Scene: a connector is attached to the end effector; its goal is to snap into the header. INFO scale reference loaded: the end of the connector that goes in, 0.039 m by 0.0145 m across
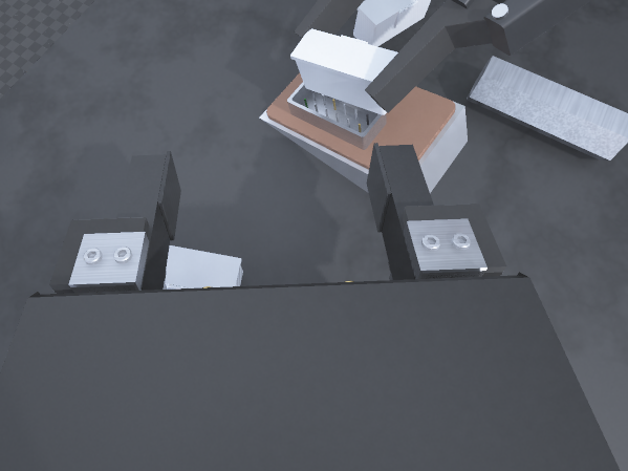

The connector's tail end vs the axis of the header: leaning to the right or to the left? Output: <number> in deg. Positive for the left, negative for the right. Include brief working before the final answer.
Leading end at [351, 88]
20 mm back along its center line: [343, 56]
If it were straight, that would be at [346, 52]
The difference has a component of 3.8 px to the left
At about 2.65 px/mm, that's 3.8 / 2.65 = 1.4 mm
Its tail end leans asin(1.4 / 20) = 4° that way, so its leading end points to the right
Answer: 4
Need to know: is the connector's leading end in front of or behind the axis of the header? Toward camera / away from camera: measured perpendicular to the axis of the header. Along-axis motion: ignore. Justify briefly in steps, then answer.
Leading end at [351, 88], header at [334, 104]
Gap along the axis ≈ 10.2 mm
Pushed straight in, it lands at [353, 104]
Its miss has a component of 3.1 px toward the viewer
Scale that way ≈ 1.72 px/mm
Offset = 3.1 / 1.72 = 1.8 mm
Answer: in front
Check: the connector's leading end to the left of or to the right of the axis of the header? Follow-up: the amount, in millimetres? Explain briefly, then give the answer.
Leading end at [351, 88], header at [334, 104]
Gap along the axis ≈ 10.2 mm
Pushed straight in, it lands at [353, 104]
Its miss has a component of 18.1 px to the right
Scale that way ≈ 2.29 px/mm
Offset = 18.1 / 2.29 = 7.9 mm
Answer: right, 7.9 mm
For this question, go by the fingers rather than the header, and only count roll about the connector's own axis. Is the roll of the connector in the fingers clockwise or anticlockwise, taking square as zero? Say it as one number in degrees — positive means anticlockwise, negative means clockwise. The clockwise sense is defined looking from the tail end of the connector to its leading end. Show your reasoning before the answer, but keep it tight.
Across its leading end, its midline runs from [312, 75] to [393, 102]
Square in the fingers, that would run from [323, 64] to [381, 115]
So it's rolled about 22° anticlockwise
Answer: 22
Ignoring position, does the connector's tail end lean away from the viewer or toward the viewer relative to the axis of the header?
toward
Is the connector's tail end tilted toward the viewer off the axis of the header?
yes
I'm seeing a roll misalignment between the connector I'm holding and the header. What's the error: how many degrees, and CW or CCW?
4° CCW
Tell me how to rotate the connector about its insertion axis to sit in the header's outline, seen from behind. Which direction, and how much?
Clockwise, 4 degrees
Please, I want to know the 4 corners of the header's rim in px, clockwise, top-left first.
[309, 78], [382, 109], [362, 133], [290, 99]
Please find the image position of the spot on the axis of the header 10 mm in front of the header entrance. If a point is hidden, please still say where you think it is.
[332, 89]
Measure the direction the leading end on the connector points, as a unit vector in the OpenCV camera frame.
[0.29, 0.43, 0.86]
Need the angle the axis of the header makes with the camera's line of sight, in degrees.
41°
